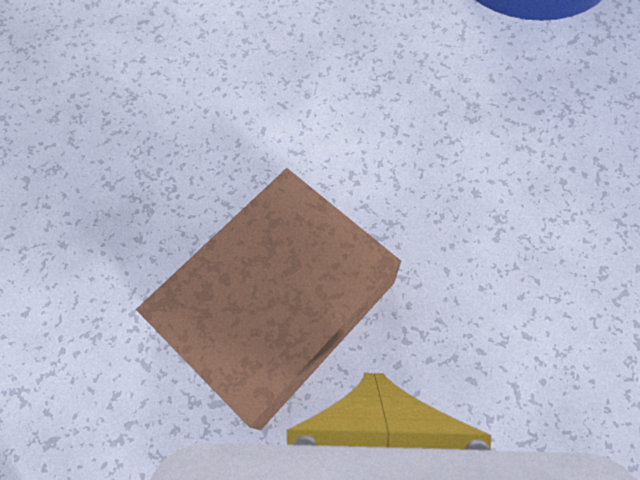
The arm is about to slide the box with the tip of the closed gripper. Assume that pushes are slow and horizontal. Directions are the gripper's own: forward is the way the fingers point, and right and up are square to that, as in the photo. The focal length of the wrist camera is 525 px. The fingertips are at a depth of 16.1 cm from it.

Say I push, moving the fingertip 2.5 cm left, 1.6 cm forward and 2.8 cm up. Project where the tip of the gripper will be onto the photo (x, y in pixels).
[297, 280]

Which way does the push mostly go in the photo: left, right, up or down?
up

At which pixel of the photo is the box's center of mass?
[274, 295]

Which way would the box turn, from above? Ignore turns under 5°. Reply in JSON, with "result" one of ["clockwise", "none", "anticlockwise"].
{"result": "anticlockwise"}

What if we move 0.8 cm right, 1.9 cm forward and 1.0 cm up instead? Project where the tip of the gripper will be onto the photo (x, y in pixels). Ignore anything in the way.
[394, 331]

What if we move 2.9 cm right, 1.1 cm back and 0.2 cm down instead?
[476, 406]
